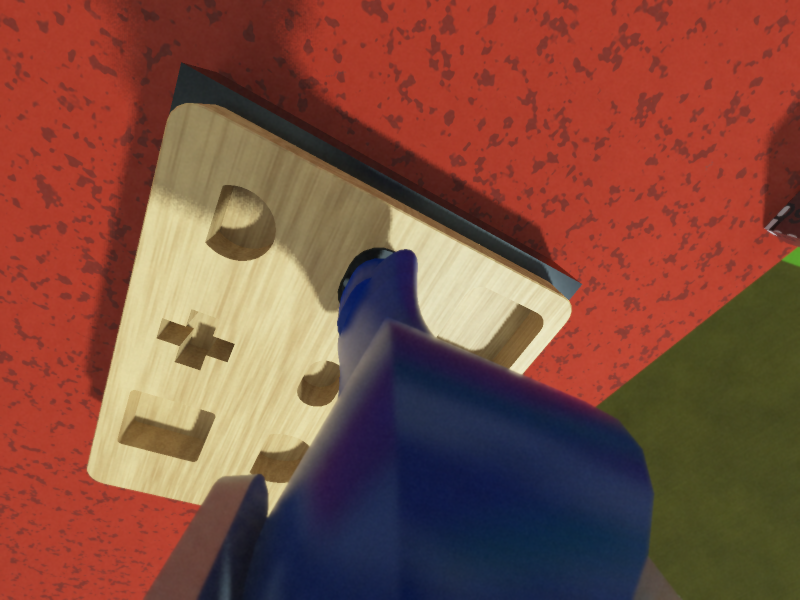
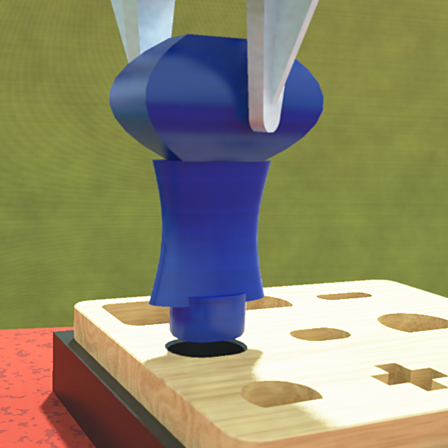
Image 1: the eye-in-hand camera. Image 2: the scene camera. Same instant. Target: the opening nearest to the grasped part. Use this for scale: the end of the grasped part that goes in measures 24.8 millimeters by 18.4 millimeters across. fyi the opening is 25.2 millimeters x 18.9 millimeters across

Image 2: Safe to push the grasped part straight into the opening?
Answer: Yes. It's lined up and straight, so slide it straight in.
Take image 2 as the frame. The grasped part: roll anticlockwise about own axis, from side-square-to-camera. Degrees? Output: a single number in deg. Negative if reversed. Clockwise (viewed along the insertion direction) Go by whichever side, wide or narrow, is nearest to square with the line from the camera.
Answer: +28
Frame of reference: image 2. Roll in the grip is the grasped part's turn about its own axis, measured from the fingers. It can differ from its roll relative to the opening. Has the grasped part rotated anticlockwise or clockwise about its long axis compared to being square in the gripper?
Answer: Clockwise
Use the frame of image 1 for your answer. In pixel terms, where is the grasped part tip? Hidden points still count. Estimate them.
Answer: [375, 293]
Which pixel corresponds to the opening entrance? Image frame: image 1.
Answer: [374, 287]
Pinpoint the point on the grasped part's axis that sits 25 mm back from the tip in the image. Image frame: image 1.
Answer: [376, 339]
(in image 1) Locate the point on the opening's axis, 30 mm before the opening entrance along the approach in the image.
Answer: [376, 340]
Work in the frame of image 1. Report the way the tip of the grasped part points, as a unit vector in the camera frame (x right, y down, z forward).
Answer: [-0.08, -0.46, 0.88]
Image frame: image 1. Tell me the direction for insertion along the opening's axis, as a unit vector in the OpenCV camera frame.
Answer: [-0.07, -0.46, 0.88]
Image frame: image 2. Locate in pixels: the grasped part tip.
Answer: [207, 333]
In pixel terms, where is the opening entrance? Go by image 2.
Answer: [206, 346]
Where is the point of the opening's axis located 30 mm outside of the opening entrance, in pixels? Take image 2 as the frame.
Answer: [210, 253]
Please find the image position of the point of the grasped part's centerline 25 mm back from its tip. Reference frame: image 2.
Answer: [210, 255]
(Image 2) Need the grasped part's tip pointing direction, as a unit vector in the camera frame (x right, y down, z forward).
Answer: [-0.03, 0.99, 0.16]
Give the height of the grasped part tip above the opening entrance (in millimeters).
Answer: 4 mm
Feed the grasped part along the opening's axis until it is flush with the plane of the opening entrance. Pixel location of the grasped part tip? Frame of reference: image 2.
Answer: [206, 346]
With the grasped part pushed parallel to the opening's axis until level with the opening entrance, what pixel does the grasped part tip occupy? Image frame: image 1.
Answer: [374, 287]
